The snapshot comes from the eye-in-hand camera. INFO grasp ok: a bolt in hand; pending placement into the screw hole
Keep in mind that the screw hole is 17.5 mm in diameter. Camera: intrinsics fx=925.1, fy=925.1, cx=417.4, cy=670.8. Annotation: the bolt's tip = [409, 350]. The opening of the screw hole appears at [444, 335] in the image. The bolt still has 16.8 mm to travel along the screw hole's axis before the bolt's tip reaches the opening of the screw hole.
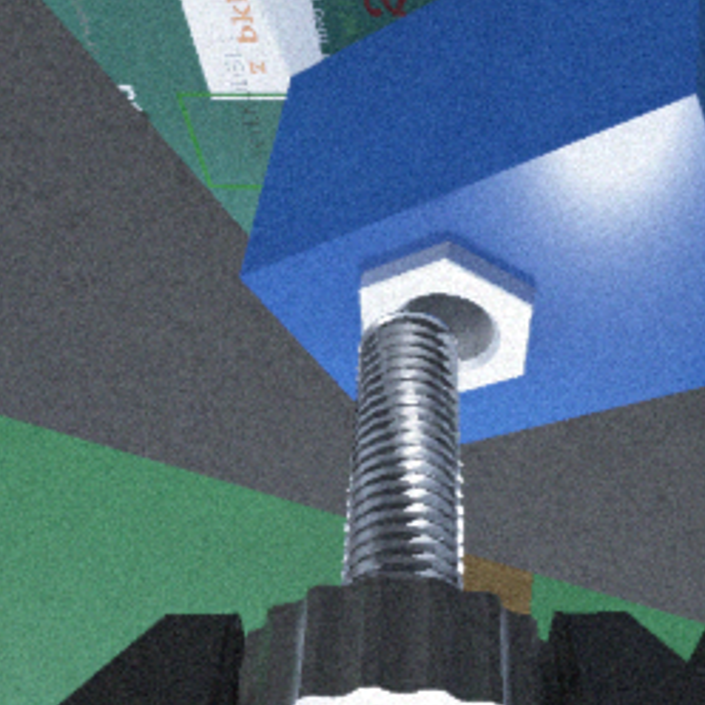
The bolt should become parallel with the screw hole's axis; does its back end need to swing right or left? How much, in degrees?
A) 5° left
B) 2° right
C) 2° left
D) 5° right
A
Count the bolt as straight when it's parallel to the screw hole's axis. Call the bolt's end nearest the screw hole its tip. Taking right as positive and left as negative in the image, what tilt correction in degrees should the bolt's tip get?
5°
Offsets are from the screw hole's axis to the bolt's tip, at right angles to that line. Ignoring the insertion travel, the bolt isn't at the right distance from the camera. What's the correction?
Move it farther from the camera.
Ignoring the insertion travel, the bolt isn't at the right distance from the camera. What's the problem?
It's too close to the camera.
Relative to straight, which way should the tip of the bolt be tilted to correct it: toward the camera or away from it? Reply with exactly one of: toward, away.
toward
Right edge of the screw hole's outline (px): [492, 343]
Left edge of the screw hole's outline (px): [396, 327]
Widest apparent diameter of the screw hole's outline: 97 px
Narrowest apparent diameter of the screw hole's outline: 68 px
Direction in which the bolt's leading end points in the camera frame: [0.02, -0.85, 0.53]
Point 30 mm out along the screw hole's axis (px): [423, 478]
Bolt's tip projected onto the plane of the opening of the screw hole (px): [422, 268]
